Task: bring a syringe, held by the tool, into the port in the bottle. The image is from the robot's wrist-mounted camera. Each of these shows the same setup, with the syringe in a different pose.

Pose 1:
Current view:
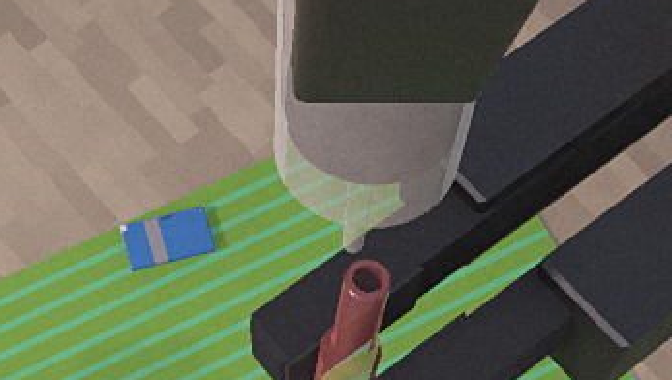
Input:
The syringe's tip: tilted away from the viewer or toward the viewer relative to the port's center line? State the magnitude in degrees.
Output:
0 degrees
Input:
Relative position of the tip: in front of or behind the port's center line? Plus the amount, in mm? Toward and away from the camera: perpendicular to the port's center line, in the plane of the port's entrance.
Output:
0.9 mm in front
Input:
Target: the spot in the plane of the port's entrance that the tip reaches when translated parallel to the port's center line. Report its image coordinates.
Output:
(345, 279)
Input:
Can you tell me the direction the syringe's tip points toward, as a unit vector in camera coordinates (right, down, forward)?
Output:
[0.03, 0.45, 0.89]

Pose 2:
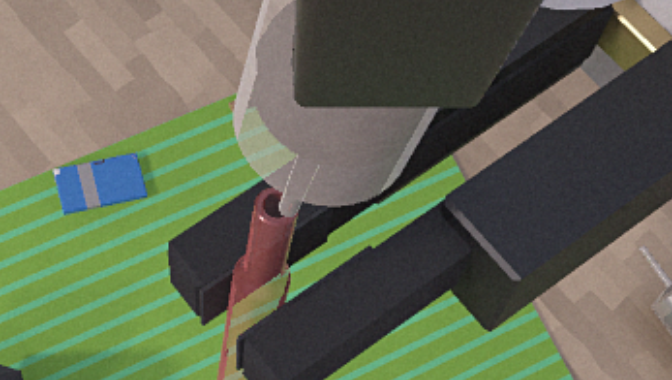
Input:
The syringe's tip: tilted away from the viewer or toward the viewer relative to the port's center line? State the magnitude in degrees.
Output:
1 degree away
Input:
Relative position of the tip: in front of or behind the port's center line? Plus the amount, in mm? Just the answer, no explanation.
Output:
9.5 mm in front
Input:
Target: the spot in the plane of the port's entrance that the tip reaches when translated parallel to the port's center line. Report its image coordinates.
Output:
(277, 258)
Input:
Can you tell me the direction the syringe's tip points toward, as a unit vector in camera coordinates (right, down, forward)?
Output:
[-0.14, 0.36, 0.92]

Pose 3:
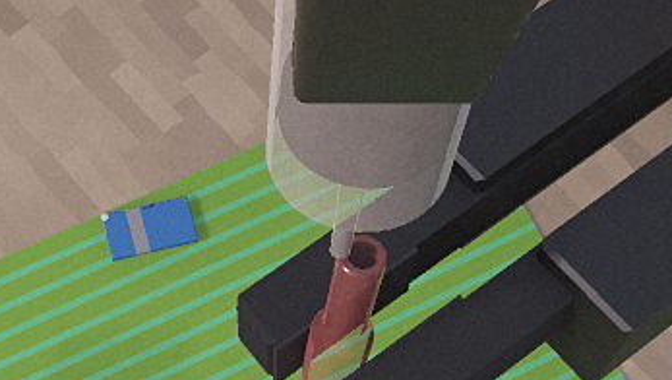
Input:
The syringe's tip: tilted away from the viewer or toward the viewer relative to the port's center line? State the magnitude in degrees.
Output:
1 degree toward
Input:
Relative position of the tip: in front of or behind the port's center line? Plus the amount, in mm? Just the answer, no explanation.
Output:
0.9 mm in front
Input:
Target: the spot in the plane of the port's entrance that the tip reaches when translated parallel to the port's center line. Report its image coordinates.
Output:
(339, 255)
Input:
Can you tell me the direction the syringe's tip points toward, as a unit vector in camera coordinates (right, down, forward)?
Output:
[-0.01, 0.46, 0.89]

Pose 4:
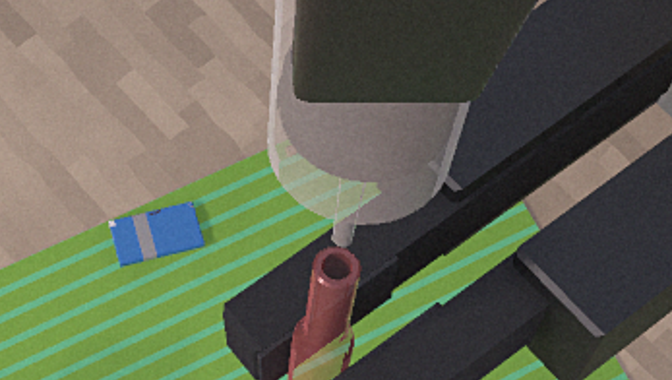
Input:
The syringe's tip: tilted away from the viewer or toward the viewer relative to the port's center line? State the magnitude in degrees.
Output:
0 degrees
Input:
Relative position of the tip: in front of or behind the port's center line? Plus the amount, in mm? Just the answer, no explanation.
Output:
0.0 mm
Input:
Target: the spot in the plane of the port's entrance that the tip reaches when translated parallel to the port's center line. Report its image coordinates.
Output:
(337, 266)
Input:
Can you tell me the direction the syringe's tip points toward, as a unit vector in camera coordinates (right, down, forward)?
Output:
[0.00, 0.44, 0.90]

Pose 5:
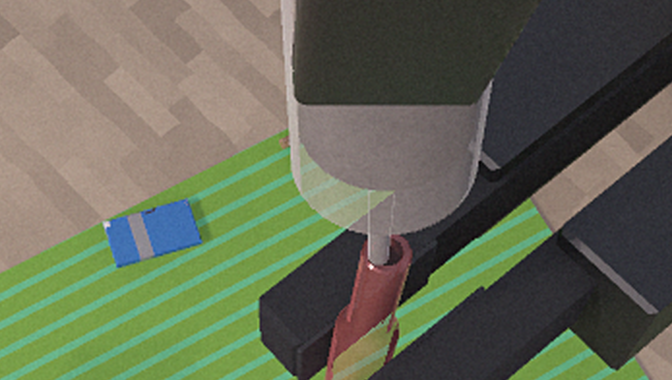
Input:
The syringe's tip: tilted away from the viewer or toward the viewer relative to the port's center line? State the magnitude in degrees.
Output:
1 degree toward
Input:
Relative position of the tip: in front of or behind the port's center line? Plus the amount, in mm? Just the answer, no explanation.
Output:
1.6 mm in front
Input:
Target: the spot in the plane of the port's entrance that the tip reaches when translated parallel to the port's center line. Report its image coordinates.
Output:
(377, 258)
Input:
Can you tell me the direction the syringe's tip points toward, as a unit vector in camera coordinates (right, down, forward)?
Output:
[0.09, 0.48, 0.87]

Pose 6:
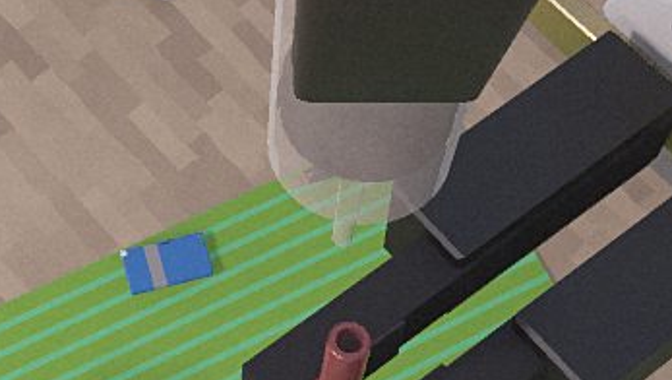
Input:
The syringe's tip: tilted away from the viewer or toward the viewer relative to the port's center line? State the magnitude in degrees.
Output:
0 degrees
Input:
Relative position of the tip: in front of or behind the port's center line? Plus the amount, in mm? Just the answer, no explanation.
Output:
2.8 mm behind
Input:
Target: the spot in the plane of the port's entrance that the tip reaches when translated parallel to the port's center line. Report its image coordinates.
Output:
(327, 320)
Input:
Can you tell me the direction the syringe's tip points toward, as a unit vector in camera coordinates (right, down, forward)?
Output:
[0.00, 0.44, 0.90]

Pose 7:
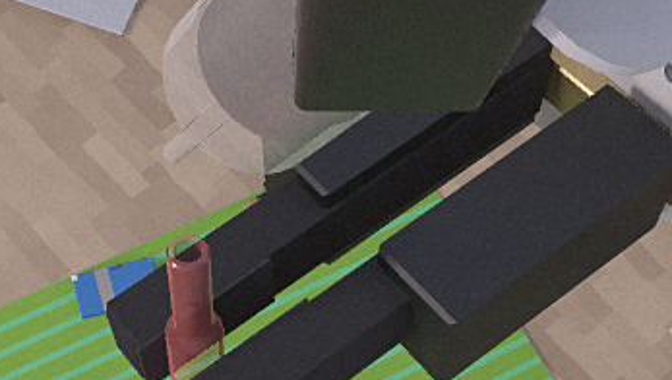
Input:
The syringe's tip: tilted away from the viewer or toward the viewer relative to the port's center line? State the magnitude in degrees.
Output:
18 degrees away
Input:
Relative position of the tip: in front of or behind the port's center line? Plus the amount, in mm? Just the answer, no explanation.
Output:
0.1 mm in front
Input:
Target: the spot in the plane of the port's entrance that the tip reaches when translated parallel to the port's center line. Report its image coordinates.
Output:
(180, 252)
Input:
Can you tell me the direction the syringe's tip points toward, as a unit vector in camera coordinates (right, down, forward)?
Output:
[-0.44, 0.24, 0.87]

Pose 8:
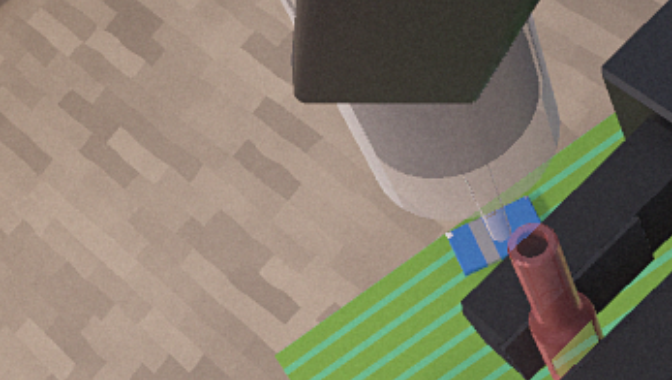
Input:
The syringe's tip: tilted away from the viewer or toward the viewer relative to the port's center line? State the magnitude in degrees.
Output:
0 degrees
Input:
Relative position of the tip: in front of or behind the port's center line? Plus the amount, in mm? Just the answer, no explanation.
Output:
1.1 mm in front
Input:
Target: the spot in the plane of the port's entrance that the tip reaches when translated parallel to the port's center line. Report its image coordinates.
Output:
(512, 258)
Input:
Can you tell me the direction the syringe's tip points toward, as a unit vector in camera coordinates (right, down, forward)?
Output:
[0.39, 0.43, 0.81]
